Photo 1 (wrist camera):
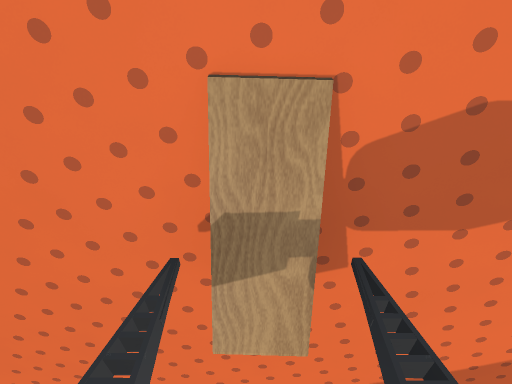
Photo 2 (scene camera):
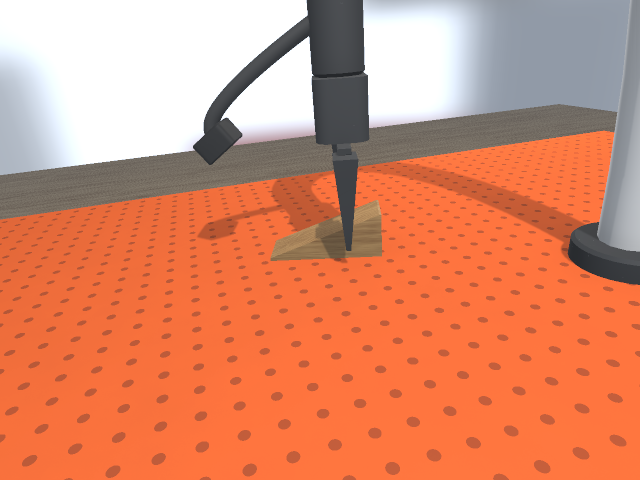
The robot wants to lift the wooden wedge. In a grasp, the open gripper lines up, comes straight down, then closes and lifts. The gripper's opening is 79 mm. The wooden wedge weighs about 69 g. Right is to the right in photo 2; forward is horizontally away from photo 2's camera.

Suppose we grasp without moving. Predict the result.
It's held firmly, and lifts cleanly.
